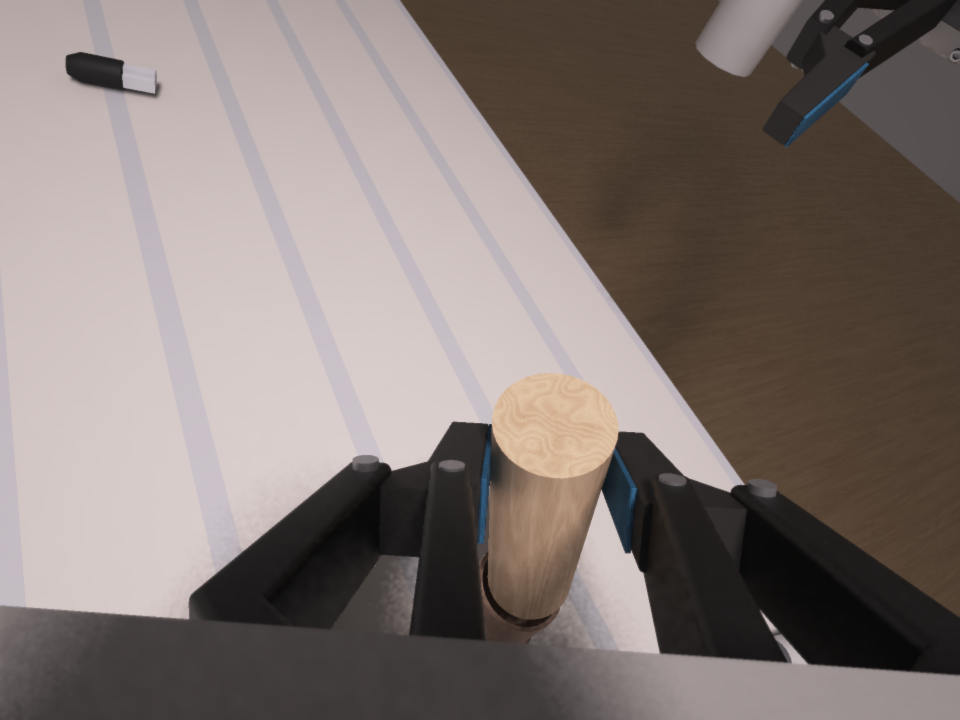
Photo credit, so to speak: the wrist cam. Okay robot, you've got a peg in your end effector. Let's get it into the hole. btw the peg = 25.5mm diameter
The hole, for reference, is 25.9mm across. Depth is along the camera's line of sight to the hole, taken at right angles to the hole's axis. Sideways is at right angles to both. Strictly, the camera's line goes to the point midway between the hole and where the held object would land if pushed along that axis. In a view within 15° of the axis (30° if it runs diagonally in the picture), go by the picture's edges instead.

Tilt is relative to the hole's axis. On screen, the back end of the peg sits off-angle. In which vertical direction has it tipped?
Up
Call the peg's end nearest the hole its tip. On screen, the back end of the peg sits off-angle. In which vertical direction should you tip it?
Down
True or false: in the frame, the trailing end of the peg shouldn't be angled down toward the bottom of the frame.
False
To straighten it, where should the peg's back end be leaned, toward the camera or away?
It should be leaned away from the camera.
